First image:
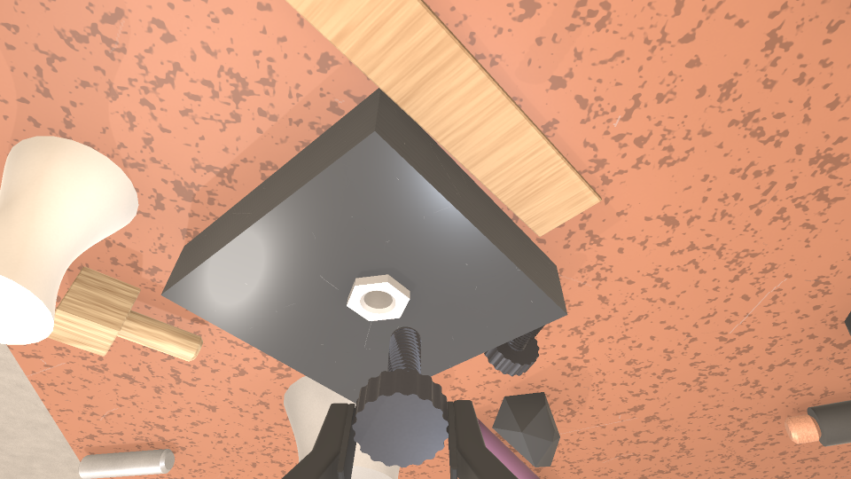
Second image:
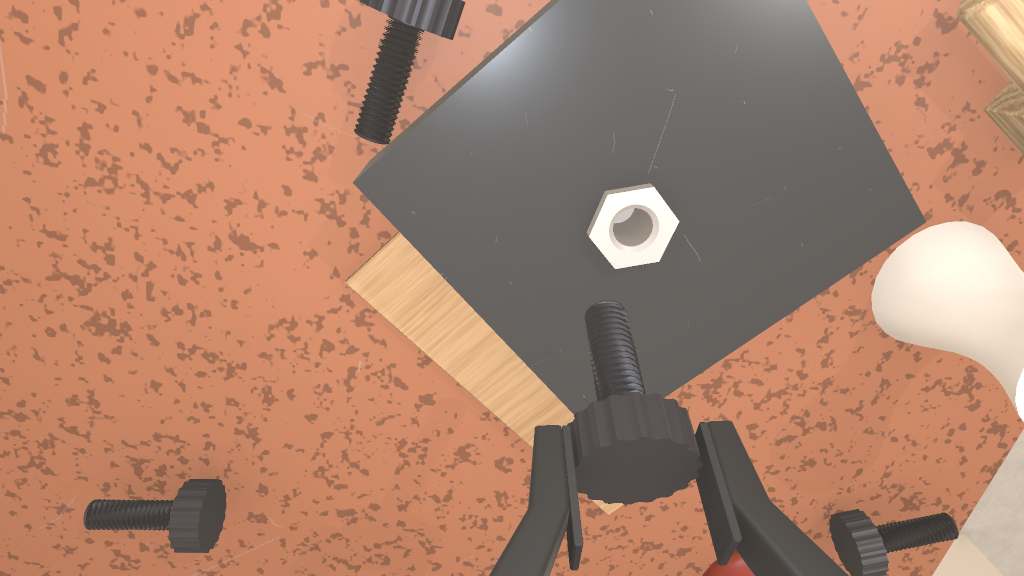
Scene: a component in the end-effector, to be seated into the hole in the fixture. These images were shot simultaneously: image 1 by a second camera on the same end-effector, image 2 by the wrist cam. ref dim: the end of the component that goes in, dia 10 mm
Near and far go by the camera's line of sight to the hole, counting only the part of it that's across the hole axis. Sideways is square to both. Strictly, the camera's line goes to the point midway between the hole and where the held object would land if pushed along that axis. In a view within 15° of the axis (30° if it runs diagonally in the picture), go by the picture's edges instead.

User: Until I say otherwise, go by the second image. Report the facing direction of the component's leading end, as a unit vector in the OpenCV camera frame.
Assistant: [-0.03, -0.69, 0.72]

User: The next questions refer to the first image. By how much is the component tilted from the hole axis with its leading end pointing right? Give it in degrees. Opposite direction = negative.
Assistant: 1

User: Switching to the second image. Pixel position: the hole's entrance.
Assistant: (634, 229)

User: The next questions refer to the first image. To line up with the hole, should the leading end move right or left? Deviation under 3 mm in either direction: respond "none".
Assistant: Left

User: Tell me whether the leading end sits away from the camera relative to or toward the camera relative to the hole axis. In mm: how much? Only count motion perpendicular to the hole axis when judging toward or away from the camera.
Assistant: Toward, 13.2 mm

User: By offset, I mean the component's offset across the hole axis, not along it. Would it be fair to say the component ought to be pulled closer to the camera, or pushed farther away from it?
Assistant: pushed

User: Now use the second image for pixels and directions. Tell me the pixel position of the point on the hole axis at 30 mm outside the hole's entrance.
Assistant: (666, 273)

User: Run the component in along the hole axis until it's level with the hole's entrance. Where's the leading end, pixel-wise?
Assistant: (587, 272)

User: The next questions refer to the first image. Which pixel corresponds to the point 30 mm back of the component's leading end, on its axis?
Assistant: (402, 404)

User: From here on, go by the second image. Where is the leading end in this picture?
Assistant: (605, 314)

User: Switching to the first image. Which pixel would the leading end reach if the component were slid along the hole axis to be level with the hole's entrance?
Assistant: (408, 280)

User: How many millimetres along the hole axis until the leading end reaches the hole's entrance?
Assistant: 25.0 mm

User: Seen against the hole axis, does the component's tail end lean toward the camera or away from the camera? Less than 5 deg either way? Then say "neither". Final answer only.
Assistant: Toward

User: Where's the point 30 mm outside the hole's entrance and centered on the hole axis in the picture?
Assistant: (371, 374)

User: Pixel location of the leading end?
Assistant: (405, 339)

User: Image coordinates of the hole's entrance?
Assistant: (378, 302)

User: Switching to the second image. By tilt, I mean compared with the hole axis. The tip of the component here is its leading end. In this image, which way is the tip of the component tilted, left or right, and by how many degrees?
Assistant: Right, 11 degrees

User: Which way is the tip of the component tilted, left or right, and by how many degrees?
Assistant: Right, 11 degrees

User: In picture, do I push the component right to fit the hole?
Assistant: Yes

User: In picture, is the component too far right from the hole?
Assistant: No
